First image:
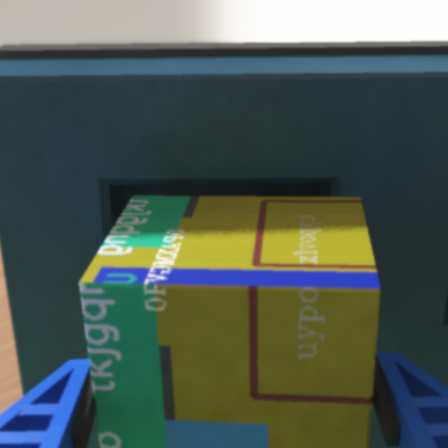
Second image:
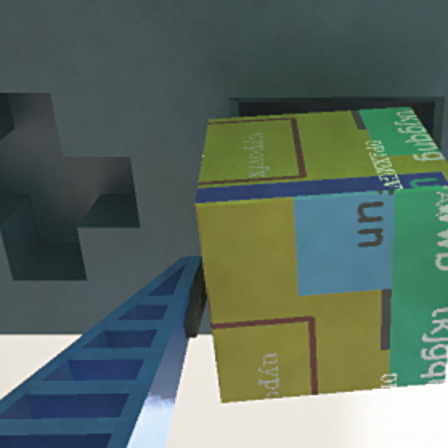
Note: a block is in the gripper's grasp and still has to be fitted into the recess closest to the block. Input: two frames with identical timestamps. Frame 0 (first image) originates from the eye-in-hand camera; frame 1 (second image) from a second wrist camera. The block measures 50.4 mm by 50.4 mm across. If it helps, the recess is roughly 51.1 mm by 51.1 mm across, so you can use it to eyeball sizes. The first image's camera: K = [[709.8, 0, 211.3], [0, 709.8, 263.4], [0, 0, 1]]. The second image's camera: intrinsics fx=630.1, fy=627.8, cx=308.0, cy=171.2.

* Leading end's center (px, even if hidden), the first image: [246, 296]
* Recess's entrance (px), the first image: [220, 286]
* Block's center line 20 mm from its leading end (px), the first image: [239, 340]
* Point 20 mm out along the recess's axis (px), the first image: [220, 328]
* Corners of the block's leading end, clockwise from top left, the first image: [136, 197], [357, 198], [347, 386], [151, 379]
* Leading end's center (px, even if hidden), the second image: [313, 200]
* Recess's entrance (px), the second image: [335, 192]
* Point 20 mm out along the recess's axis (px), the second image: [337, 230]
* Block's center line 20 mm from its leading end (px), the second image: [320, 240]
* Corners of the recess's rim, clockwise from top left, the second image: [237, 105], [436, 103], [423, 269], [247, 270]
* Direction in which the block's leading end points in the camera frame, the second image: [-0.08, -0.43, 0.90]
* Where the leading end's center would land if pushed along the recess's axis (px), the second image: [313, 192]
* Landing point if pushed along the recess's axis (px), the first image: [245, 286]
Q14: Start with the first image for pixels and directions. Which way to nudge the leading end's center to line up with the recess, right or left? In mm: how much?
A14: 6.2 mm left
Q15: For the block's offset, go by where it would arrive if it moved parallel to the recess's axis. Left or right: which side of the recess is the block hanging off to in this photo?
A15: right
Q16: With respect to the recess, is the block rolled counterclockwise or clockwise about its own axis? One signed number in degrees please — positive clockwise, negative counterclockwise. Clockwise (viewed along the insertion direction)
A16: -1
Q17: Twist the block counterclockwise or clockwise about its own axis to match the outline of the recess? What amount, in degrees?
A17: 1 degree clockwise
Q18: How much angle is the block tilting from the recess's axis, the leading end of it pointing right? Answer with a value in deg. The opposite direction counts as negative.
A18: 6
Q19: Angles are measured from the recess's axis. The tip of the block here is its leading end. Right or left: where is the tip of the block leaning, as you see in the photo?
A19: right
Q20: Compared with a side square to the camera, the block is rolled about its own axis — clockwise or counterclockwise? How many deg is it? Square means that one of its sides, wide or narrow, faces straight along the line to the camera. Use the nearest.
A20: 8 degrees counterclockwise
